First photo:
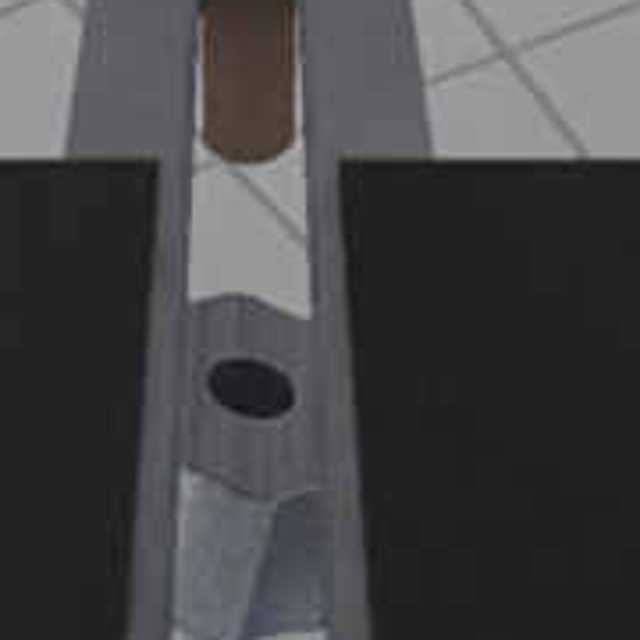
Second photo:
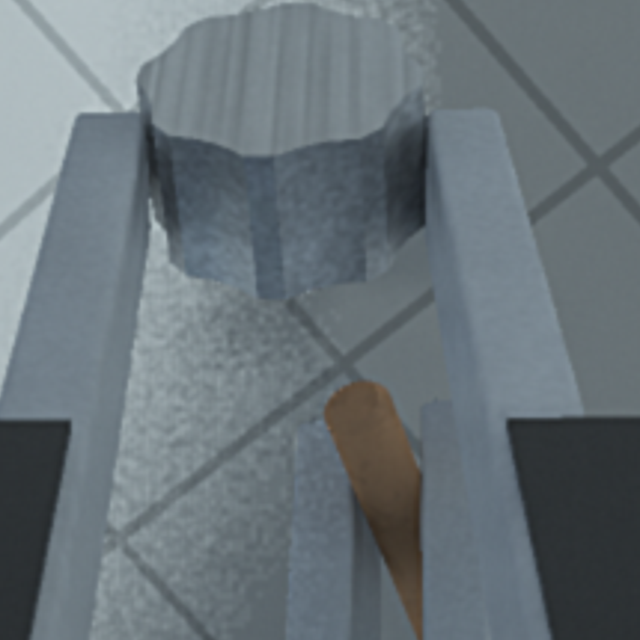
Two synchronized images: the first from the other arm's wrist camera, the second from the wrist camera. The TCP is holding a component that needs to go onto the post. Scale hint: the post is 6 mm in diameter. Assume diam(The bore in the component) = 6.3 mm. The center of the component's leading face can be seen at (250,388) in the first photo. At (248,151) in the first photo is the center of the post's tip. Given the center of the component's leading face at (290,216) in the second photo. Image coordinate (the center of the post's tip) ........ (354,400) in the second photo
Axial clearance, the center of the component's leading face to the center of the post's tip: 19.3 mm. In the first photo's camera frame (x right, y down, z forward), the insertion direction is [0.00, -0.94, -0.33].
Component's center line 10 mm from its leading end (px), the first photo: (220,499)
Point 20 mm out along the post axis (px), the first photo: (248,422)
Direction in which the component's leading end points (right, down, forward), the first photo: [0.21, -0.87, -0.44]
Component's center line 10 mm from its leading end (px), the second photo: (282,110)
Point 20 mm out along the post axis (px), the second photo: (288,236)
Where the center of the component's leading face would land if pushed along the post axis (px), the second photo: (353,374)
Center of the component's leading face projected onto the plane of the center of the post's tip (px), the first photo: (250,130)
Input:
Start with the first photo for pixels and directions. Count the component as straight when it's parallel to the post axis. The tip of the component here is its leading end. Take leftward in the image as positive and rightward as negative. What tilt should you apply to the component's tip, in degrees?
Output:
12°
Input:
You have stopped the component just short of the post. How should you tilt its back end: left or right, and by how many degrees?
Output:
Right, 12°
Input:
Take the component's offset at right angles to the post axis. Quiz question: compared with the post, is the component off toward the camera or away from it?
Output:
Away from it
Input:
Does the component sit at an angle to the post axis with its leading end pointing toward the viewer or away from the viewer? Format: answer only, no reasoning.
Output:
Toward
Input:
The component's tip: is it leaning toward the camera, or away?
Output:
toward
